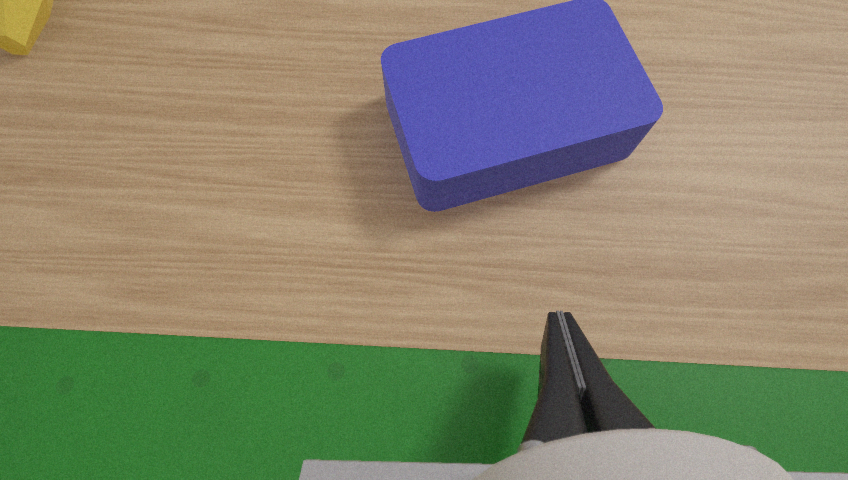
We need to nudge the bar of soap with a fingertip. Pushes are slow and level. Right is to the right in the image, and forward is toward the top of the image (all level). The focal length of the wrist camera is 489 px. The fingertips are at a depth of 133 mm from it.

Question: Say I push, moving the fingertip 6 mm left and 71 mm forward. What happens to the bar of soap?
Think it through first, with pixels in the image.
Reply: The push goes from (555, 329) to (517, 106).
In the image, it goes mostly up.
The center of mass is at (512, 103). Projected to the push's height, it's at (515, 94).
The push's line passes through the center of mass.
Pushing up, through the center of mass, slides it with almost no turn.
Answer: It slides along with almost no turn.

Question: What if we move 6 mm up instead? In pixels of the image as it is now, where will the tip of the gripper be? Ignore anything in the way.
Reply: (560, 325)

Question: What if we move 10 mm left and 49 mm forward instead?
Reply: (508, 168)
